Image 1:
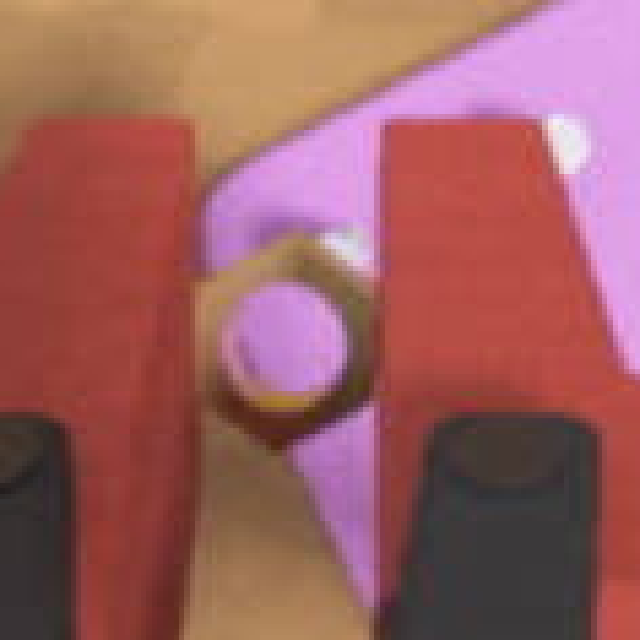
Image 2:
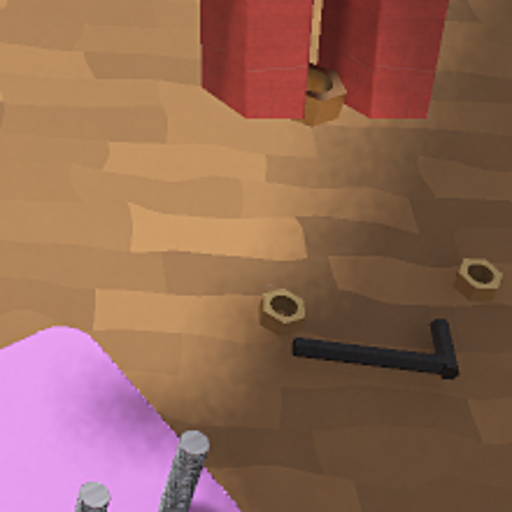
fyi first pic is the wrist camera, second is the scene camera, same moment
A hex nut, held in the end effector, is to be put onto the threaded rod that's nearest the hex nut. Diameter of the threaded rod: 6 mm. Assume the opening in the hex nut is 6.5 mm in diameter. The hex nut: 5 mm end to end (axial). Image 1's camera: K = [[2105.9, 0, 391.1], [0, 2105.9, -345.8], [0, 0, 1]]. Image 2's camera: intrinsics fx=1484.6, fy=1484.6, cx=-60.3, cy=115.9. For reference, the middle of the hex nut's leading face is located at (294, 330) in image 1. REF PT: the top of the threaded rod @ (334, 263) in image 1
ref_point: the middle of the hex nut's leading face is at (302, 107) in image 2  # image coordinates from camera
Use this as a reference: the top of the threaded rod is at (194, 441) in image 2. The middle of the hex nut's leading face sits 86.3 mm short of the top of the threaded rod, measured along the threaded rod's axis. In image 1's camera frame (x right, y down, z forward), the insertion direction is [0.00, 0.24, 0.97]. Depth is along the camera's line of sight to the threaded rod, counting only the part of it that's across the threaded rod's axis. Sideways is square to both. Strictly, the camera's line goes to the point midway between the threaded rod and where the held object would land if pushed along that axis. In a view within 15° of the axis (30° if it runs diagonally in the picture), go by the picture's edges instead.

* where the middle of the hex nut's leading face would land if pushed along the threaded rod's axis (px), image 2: (194, 441)
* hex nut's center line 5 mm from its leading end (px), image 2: (311, 80)
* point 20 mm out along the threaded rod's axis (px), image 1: (328, 273)
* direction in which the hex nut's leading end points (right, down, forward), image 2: [-0.14, 0.81, 0.58]
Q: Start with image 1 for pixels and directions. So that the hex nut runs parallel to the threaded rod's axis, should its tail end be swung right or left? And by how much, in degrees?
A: right, 4°
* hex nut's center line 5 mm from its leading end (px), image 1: (283, 346)
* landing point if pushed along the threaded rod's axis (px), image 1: (334, 265)
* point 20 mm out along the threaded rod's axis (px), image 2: (216, 376)
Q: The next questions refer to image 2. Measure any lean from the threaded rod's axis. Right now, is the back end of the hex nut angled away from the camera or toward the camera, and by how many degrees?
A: Away from the camera, 7 degrees
